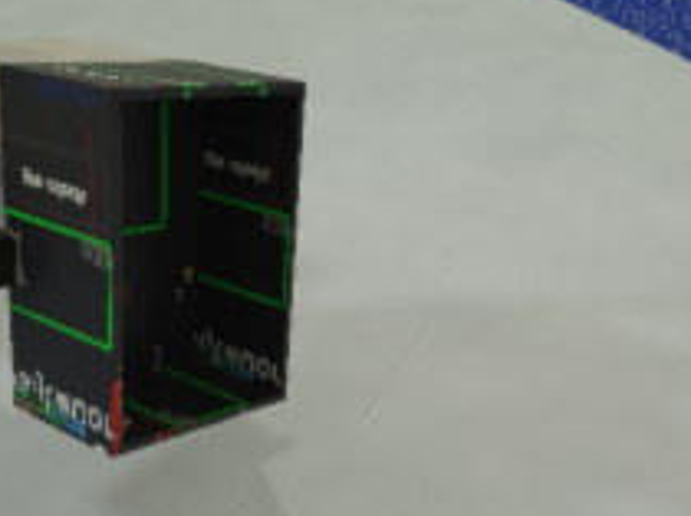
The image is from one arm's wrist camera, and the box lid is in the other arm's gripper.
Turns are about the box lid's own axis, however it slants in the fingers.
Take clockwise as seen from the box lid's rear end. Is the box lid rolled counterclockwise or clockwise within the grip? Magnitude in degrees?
Counterclockwise, 1°
